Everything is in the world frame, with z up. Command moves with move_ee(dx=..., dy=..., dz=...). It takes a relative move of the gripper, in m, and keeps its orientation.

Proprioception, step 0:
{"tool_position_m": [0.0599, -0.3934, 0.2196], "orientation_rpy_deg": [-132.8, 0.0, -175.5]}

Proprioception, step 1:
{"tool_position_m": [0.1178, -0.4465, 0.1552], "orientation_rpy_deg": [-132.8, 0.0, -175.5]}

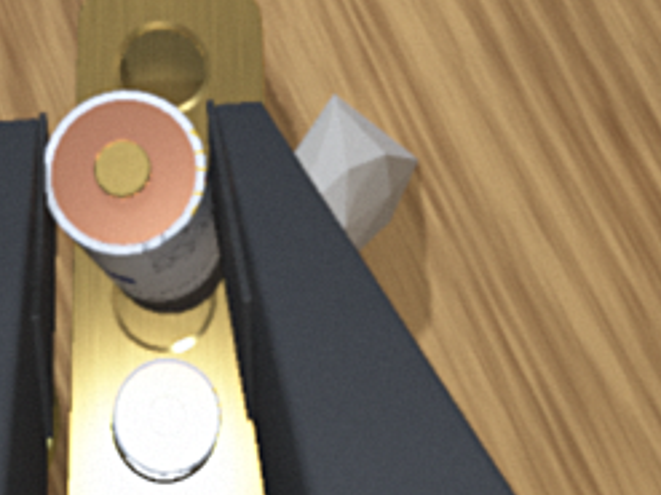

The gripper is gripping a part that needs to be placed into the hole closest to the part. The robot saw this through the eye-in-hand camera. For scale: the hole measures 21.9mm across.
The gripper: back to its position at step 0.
move_ee(dx=-0.0579, dy=0.0531, dz=0.0644)
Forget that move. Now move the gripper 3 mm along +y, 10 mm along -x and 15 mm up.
move_ee(dx=-0.0100, dy=0.0030, dz=0.0150)
